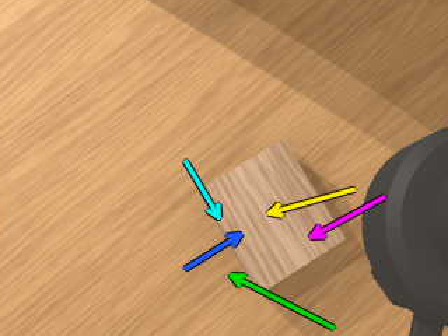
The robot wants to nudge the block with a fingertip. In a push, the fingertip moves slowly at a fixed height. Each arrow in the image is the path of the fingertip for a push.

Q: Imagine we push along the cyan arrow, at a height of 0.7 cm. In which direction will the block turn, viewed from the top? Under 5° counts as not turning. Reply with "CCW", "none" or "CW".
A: CCW

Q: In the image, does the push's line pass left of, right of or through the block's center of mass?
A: Left of it

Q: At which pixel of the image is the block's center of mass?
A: [269, 215]

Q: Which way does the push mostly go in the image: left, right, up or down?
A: down

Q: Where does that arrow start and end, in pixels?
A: From [185, 161] to [218, 217]
